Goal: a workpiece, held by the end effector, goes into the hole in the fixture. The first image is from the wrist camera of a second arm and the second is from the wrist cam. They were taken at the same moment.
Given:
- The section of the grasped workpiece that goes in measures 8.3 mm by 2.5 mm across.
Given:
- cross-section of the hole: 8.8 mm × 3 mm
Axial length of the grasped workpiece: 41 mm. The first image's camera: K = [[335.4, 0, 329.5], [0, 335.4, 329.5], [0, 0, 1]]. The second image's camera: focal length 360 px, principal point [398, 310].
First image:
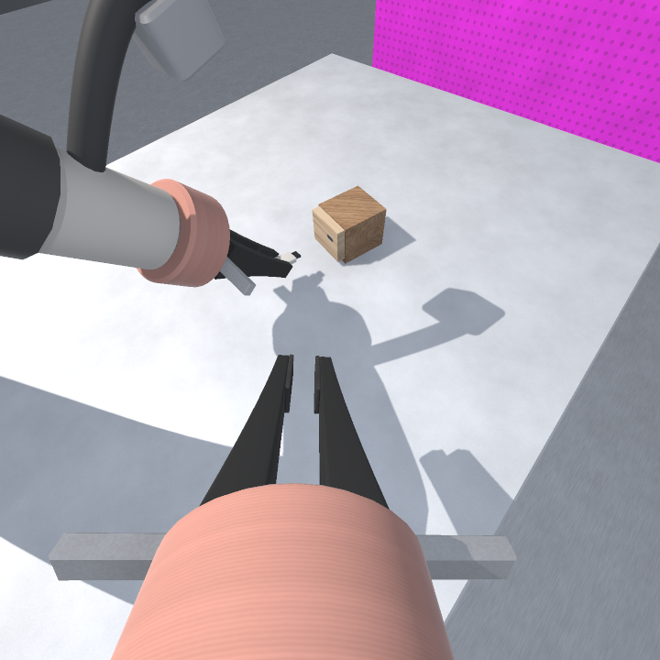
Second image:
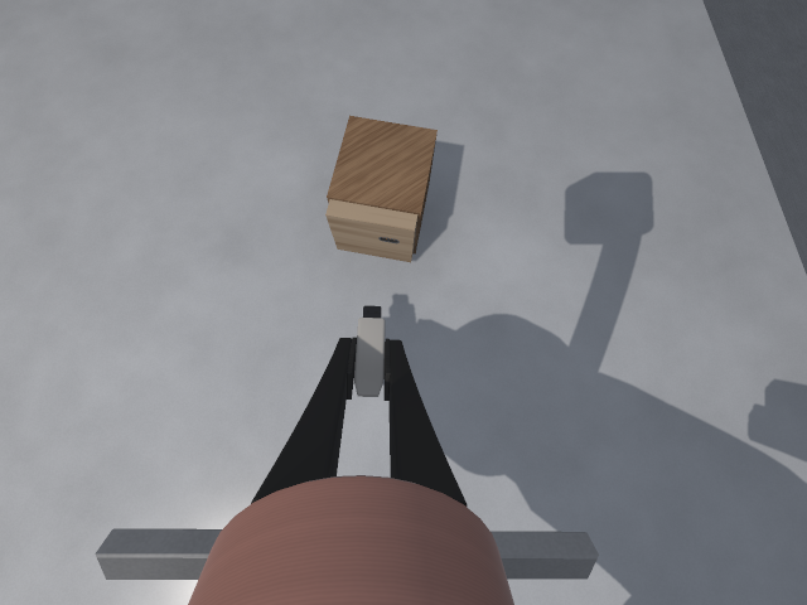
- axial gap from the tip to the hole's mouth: 34 mm
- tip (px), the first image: [298, 254]
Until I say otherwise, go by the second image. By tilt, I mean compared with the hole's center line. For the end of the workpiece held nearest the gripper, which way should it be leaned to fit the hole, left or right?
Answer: left
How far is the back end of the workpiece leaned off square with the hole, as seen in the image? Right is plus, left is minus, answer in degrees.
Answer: 8.3°
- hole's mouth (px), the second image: [389, 240]
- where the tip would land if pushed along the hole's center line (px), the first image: [329, 238]
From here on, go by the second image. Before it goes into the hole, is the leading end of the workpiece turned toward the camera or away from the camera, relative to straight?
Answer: away
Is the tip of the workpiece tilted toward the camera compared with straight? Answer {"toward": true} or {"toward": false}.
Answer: {"toward": false}
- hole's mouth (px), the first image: [330, 238]
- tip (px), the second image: [372, 306]
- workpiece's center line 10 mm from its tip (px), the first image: [289, 257]
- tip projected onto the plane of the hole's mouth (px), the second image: [387, 240]
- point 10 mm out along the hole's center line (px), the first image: [321, 242]
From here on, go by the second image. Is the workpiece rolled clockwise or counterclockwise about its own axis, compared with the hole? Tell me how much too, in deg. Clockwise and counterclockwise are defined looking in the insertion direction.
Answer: Hard to tell from this view: probably between 19.0° clockwise and 14.0° counterclockwise. A closer look or another angle would help.
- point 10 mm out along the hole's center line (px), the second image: [384, 258]
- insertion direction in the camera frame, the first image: [0.82, -0.49, 0.28]
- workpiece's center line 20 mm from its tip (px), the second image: [370, 346]
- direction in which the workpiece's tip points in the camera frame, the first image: [0.70, -0.47, 0.53]
